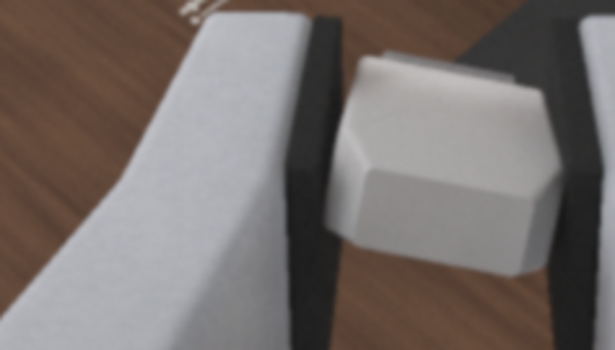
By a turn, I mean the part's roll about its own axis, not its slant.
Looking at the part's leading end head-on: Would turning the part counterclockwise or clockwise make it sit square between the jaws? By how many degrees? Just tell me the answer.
Clockwise, 11°
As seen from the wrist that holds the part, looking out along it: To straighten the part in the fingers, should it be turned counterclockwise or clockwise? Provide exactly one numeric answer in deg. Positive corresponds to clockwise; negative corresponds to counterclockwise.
-11
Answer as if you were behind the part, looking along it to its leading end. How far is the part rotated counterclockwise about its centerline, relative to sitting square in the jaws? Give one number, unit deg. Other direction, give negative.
-11
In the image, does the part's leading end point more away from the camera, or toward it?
Away
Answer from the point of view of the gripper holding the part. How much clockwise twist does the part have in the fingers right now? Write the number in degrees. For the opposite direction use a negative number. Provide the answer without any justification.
11
